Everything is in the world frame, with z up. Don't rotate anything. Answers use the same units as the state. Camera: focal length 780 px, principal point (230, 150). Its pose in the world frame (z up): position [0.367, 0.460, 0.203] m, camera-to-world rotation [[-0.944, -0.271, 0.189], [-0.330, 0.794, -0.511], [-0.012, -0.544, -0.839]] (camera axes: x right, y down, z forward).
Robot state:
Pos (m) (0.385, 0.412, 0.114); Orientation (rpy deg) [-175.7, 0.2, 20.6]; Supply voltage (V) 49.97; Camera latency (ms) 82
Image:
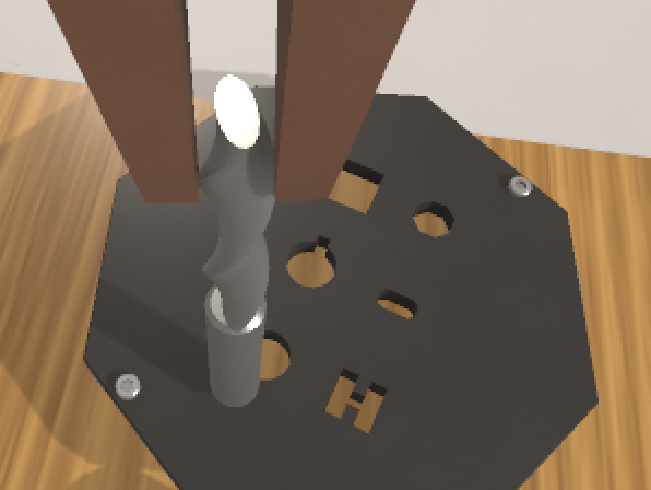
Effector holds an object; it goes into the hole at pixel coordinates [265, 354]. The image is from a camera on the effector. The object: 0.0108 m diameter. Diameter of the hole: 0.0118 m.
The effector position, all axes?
(0.385, 0.412, 0.114)

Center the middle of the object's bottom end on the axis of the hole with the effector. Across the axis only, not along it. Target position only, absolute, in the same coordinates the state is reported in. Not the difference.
(0.381, 0.402, 0.114)

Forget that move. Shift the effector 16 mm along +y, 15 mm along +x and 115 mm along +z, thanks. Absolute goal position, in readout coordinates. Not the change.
(0.400, 0.428, 0.229)
